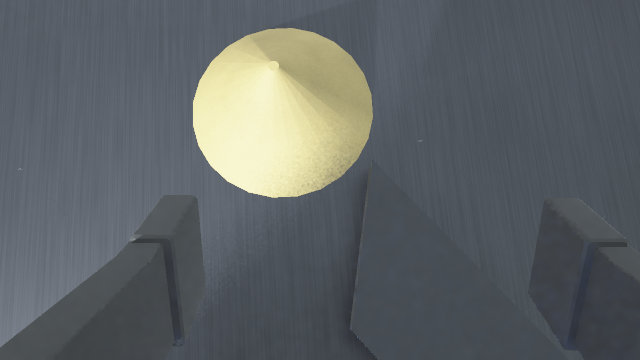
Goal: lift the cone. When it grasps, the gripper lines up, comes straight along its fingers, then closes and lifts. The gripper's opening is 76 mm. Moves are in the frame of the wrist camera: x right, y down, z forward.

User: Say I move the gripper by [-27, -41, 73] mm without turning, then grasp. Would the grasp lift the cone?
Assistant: No
